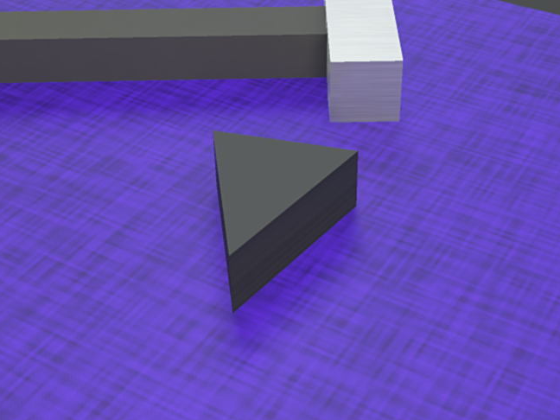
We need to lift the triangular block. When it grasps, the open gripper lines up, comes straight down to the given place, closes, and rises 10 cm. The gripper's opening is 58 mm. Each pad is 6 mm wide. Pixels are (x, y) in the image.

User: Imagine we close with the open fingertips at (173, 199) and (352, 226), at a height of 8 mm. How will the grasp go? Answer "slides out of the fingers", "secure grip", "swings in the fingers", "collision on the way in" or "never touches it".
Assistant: secure grip
